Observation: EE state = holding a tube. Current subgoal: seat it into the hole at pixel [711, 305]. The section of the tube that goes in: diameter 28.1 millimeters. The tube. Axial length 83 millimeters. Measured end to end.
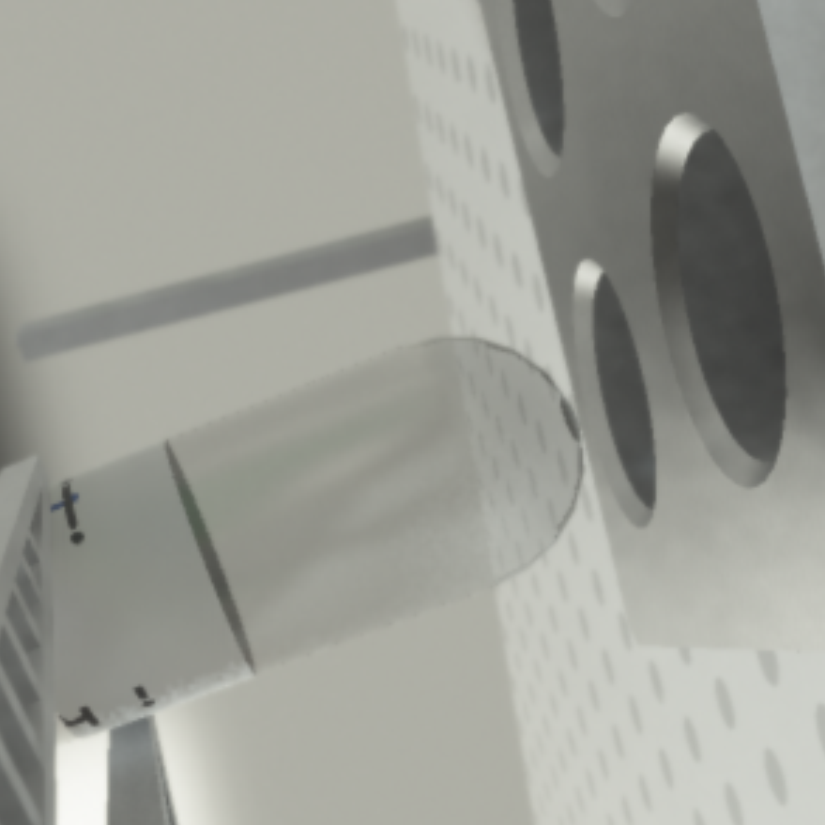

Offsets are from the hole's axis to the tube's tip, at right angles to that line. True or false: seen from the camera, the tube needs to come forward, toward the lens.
True
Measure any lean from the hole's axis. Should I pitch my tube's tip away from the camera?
No.
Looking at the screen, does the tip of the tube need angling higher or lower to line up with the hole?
Lower
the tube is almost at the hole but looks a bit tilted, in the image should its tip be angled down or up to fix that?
its tip should be angled down.
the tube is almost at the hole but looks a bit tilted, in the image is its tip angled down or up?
its tip is angled up.
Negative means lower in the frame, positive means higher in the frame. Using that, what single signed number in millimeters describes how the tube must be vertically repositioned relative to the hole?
+8 mm
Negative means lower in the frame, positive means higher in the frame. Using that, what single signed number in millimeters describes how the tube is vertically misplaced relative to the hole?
-8 mm
